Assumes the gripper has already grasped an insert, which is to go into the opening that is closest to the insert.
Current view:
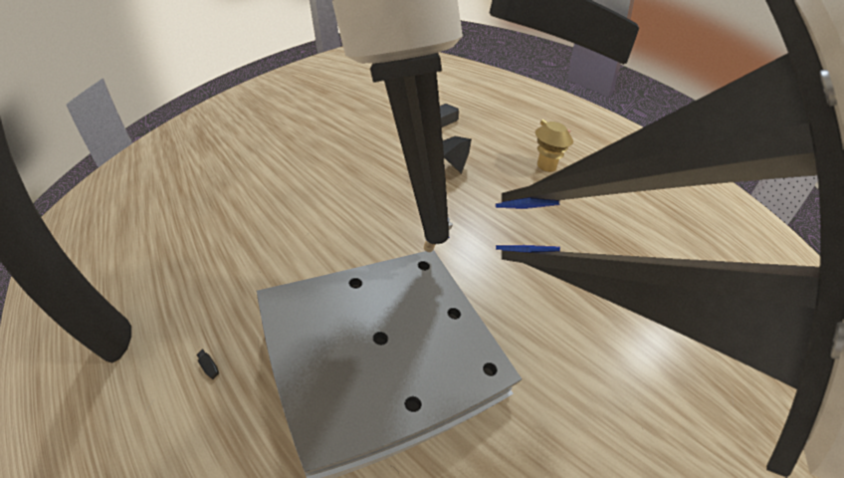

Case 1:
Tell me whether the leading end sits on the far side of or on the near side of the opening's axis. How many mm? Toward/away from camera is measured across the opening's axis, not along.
8.5 mm to the far side
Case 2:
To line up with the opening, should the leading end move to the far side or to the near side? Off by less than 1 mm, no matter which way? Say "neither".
near side
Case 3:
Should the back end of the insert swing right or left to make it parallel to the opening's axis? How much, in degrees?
Hard to tell from this view: somewhere between 7 degrees left and 21 degrees right. I'd look again from closer, or from another side.
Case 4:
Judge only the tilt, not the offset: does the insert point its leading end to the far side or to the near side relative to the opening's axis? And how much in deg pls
Can't tell exactly from this view: probably between 9 degrees to the near side and 23 degrees to the far side. A closer look or another angle would help.
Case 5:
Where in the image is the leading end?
(428, 247)
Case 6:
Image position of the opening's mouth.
(423, 265)
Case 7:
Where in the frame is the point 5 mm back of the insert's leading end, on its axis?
(429, 244)
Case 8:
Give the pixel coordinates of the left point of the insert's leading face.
(423, 246)
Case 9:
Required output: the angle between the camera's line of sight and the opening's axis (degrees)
44
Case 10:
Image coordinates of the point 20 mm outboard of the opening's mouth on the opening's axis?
(429, 245)
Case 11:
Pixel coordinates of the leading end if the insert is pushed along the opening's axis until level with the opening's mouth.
(426, 257)
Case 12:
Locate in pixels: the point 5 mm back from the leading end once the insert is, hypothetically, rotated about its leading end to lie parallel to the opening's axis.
(429, 242)
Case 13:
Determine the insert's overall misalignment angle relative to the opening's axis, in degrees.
16
